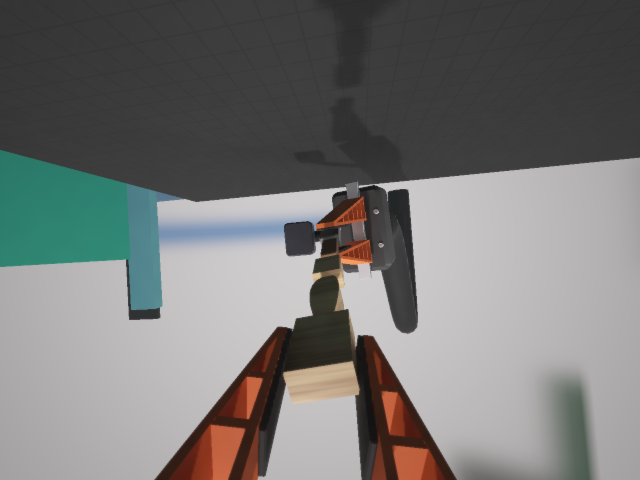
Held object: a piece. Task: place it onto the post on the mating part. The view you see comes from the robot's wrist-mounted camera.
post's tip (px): (329, 257)
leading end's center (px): (329, 264)
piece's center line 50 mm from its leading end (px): (326, 309)
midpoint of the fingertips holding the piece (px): (323, 348)
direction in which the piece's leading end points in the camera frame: [0.06, -0.28, 0.96]
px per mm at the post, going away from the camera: 1.5
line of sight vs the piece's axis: 21.3°
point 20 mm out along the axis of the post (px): (328, 269)
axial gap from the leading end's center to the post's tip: 17.7 mm
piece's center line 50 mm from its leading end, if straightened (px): (326, 309)
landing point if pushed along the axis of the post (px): (330, 254)
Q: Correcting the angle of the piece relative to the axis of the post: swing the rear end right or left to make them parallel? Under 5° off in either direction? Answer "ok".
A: ok
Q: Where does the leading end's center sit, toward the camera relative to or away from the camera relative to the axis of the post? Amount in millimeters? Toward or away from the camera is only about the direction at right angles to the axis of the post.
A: toward, 2.2 mm
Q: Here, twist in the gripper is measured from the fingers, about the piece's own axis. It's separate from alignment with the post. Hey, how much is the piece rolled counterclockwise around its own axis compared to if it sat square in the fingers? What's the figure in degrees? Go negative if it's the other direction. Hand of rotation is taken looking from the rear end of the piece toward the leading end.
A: 17.7
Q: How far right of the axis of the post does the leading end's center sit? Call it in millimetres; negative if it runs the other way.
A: 0.3
